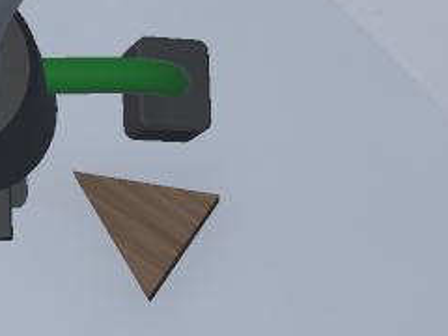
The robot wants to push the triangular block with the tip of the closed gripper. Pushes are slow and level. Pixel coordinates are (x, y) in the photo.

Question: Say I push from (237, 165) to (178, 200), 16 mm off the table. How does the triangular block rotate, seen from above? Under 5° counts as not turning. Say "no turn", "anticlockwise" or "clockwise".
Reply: clockwise
